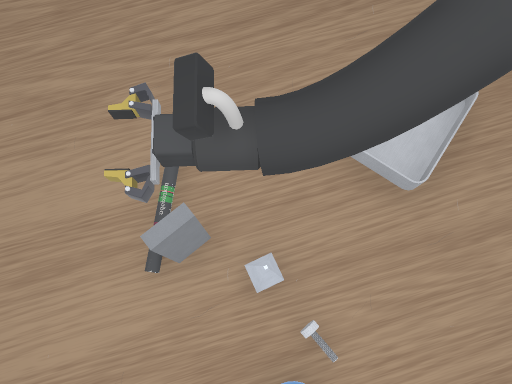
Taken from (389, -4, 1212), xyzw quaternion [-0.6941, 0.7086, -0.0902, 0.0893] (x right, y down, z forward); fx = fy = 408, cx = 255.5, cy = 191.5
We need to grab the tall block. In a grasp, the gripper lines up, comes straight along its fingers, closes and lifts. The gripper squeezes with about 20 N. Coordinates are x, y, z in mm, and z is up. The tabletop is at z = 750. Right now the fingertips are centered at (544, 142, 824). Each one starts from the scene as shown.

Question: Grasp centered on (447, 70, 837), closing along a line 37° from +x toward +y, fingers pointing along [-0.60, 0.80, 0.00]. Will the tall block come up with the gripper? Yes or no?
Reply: Yes

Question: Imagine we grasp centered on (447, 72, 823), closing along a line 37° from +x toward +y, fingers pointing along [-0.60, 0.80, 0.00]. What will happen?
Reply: It's held firmly, and lifts cleanly.

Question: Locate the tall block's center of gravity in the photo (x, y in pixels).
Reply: (181, 237)

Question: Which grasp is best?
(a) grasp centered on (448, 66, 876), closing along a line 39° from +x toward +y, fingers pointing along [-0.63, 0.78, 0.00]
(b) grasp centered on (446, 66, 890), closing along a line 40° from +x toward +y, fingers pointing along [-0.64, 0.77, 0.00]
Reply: (a)

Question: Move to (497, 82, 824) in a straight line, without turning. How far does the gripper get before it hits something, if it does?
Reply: About 43 mm

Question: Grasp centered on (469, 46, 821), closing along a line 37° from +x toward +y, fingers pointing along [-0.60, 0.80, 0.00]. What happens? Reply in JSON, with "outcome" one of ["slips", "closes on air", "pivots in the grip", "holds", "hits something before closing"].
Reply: {"outcome": "closes on air"}

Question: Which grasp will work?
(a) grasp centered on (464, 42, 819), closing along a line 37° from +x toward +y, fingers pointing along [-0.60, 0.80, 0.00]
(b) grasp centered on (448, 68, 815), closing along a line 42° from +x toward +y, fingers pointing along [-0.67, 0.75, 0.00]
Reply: (b)

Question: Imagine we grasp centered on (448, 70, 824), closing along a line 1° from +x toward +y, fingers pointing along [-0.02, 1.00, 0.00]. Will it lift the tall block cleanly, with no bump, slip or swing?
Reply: No.

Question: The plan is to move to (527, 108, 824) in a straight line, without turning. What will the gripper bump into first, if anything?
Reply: Nothing

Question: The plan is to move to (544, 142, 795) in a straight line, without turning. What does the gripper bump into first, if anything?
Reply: Nothing
